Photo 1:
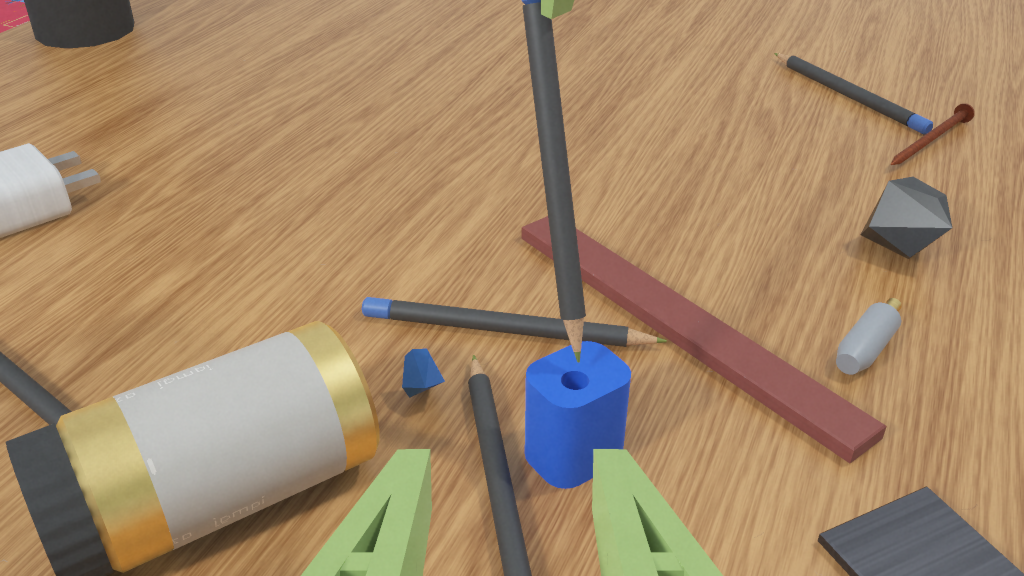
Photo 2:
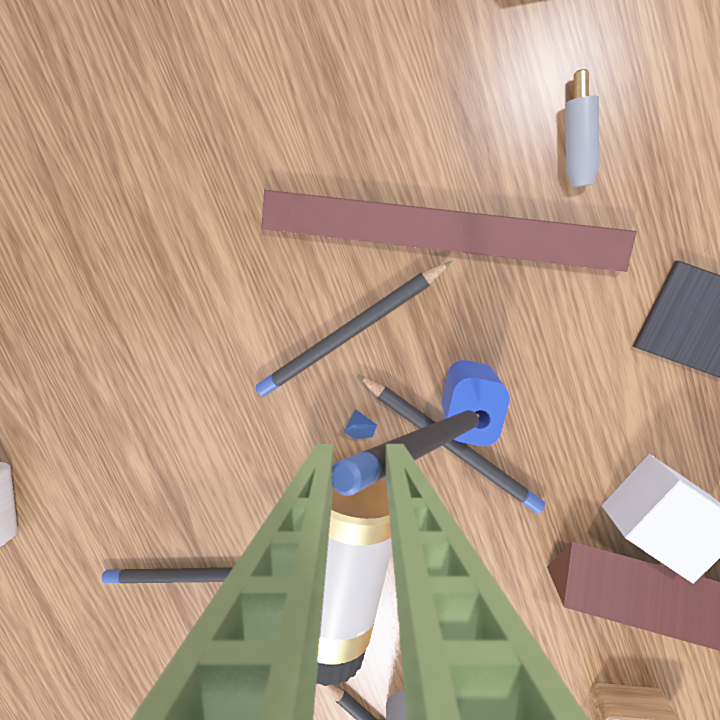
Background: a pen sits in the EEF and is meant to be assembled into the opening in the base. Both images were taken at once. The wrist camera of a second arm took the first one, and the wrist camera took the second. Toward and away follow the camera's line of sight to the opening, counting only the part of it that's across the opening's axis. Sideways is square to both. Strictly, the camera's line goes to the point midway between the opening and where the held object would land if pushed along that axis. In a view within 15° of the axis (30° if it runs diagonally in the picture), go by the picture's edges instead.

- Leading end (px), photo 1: [578, 362]
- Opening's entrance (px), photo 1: [575, 380]
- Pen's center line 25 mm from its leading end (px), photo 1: [568, 278]
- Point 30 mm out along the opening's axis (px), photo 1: [579, 296]
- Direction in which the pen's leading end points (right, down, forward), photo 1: [0.13, 0.97, 0.22]
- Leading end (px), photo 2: [478, 415]
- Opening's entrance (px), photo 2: [480, 419]
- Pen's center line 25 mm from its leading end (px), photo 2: [460, 423]
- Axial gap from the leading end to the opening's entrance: 3.9 mm
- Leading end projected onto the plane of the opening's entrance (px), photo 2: [476, 412]
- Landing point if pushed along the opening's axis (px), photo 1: [578, 372]
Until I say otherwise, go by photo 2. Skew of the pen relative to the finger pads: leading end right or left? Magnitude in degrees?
28° right
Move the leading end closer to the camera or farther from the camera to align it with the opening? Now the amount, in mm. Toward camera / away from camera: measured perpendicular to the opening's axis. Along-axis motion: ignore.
3.5 mm farther
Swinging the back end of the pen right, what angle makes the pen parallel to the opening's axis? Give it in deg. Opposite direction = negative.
16
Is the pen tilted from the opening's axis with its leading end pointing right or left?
Right
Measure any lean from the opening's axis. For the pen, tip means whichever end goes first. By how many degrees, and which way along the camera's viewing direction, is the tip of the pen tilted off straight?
19° away from the camera
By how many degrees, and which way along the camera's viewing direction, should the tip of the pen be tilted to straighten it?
19° toward the camera
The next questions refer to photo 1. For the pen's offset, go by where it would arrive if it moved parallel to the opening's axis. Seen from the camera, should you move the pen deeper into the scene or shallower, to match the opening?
Shallower
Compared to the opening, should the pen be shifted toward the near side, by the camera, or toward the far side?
Toward the near side, 3.4 mm.
